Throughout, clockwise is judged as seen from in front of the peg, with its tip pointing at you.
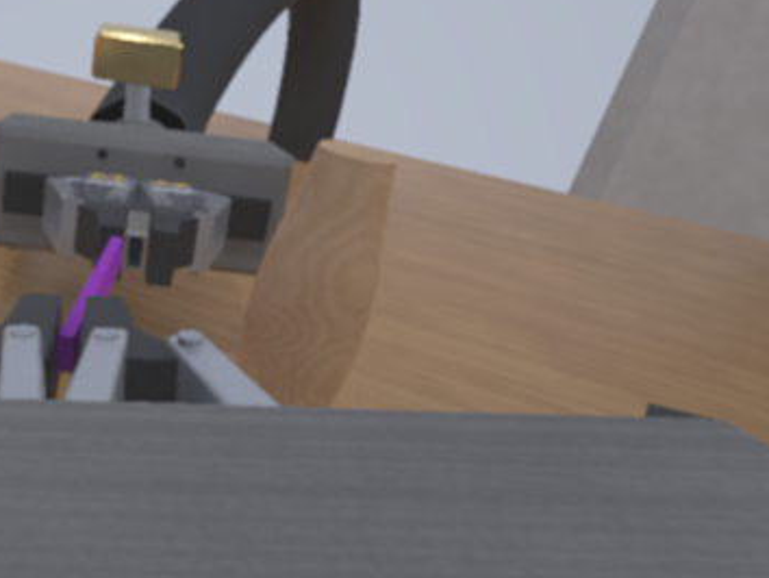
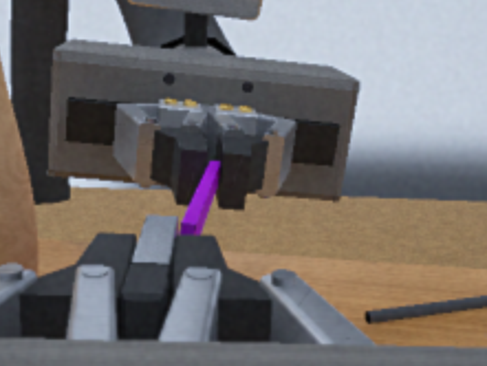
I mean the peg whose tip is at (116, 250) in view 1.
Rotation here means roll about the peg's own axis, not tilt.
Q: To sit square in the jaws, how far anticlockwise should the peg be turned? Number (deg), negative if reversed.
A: 0
